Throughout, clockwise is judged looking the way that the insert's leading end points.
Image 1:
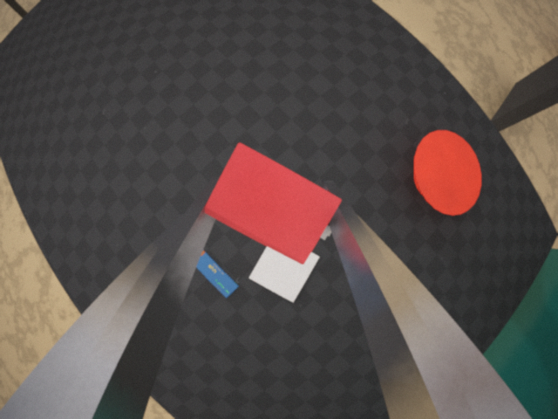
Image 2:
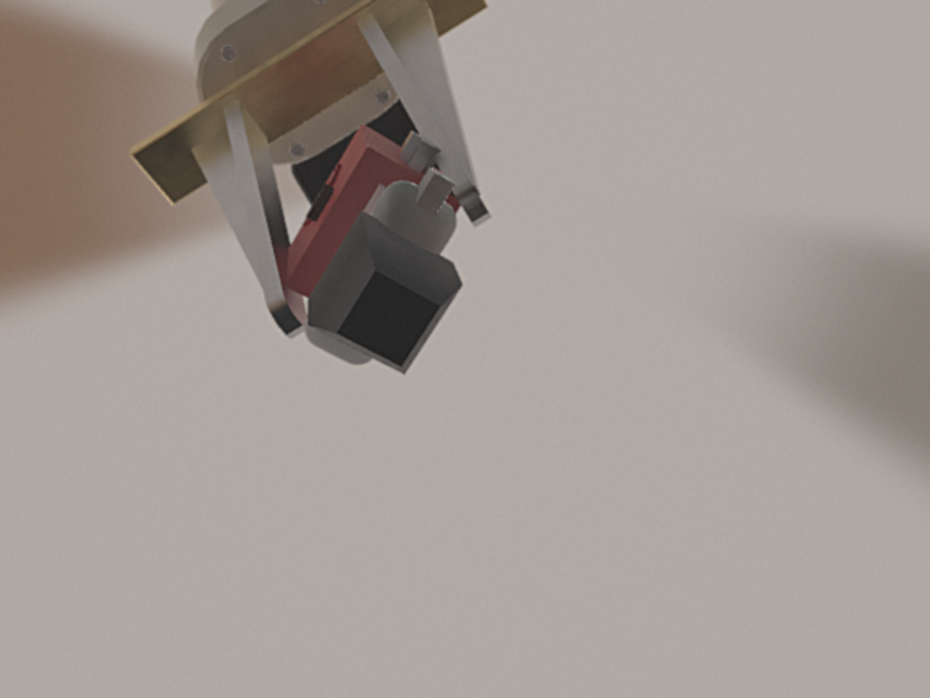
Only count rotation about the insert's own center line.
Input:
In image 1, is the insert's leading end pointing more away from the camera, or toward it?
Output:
Away
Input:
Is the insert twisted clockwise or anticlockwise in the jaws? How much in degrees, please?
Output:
27.2 degrees clockwise
